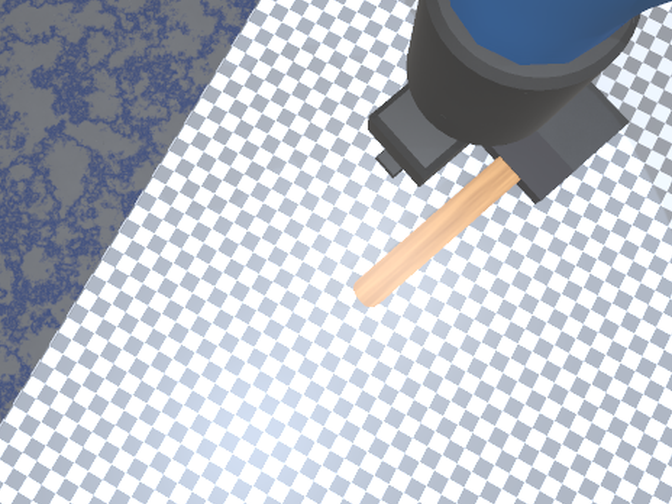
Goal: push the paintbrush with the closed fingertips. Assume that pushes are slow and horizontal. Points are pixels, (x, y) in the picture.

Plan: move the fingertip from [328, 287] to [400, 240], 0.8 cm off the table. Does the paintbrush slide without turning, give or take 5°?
Yes
